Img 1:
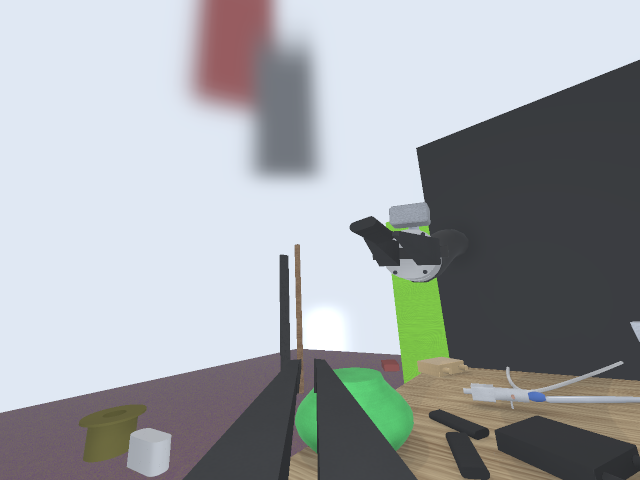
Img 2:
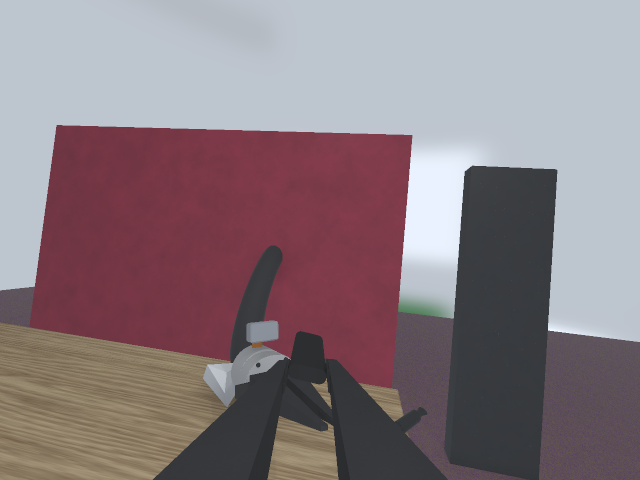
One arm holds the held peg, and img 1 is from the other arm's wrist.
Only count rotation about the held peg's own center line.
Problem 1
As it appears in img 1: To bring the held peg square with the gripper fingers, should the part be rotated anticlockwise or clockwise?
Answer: clockwise
